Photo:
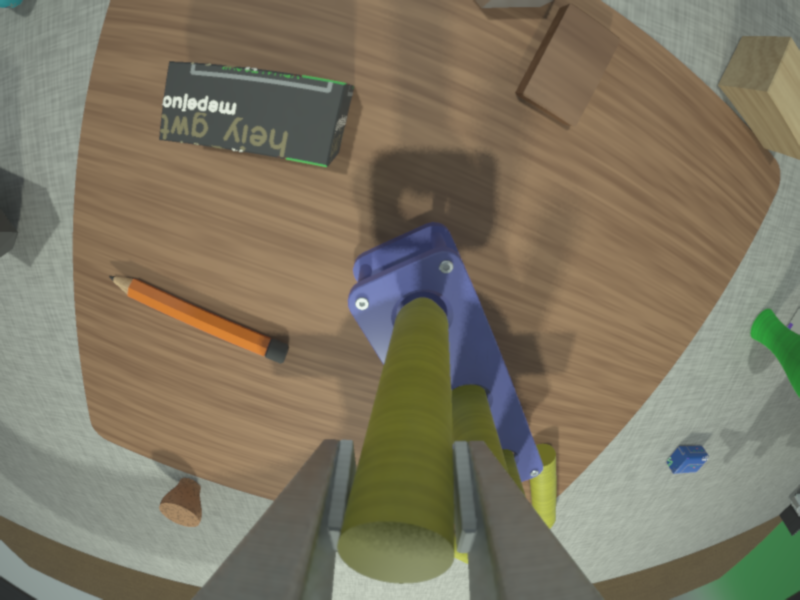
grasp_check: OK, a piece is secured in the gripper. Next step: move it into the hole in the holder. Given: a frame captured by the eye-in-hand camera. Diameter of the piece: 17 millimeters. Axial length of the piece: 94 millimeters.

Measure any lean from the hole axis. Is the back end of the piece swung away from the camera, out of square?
No
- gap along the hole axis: 0.001 m
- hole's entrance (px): (422, 317)

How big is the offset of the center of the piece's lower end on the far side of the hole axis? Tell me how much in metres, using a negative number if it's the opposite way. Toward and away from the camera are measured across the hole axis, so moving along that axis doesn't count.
-0.002

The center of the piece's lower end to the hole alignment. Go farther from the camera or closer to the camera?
farther

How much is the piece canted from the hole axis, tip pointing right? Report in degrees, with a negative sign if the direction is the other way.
6

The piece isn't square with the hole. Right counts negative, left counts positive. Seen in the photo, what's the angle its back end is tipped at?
6°
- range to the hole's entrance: 14.0 cm
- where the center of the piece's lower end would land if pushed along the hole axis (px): (422, 311)
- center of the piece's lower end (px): (422, 313)
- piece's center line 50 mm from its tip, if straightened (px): (439, 419)
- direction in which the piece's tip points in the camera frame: [0.09, -0.34, 0.93]
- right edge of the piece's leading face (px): (439, 311)
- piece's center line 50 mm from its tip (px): (414, 395)

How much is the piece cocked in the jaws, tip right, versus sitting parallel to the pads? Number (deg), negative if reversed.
4
